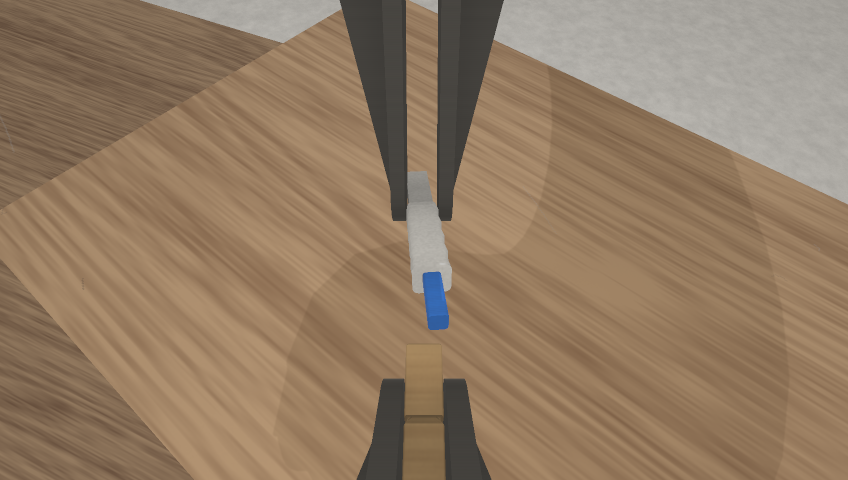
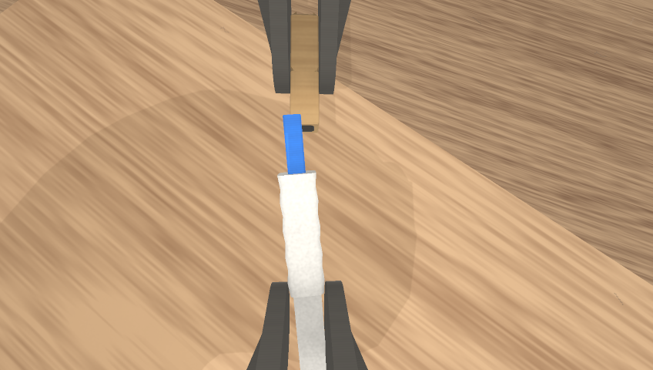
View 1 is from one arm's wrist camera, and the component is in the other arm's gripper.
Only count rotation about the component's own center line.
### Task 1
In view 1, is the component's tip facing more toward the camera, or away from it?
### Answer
Toward
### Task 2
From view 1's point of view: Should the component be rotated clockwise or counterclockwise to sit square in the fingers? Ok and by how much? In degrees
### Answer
Clockwise, 1°
